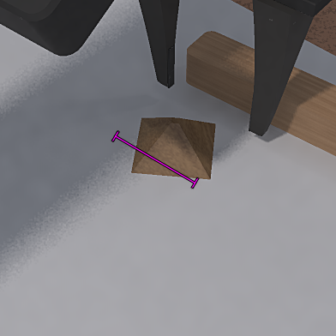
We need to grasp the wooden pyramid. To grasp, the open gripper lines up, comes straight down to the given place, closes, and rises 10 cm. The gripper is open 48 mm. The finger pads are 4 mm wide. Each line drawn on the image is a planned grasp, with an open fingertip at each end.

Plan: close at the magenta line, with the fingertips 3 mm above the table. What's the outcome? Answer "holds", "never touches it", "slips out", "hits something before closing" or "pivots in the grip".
slips out
